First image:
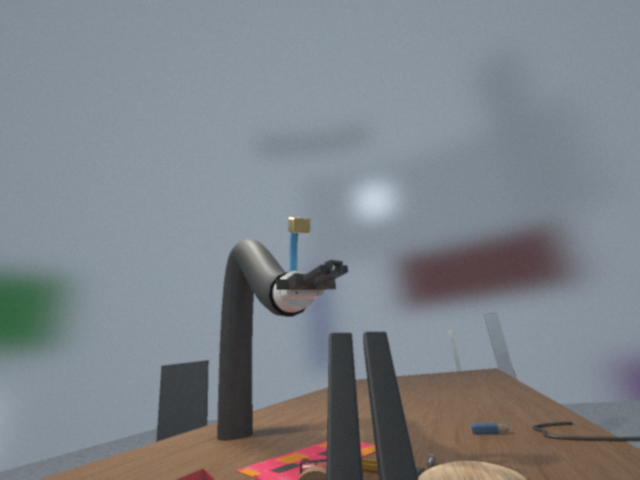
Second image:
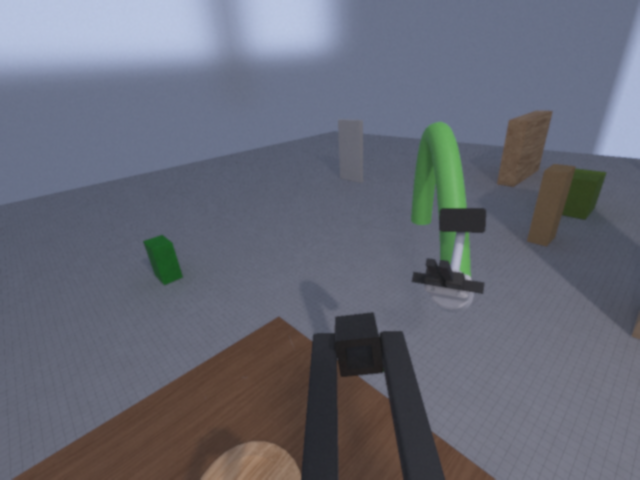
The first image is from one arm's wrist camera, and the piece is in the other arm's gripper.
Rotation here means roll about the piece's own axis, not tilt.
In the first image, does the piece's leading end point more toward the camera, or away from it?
toward
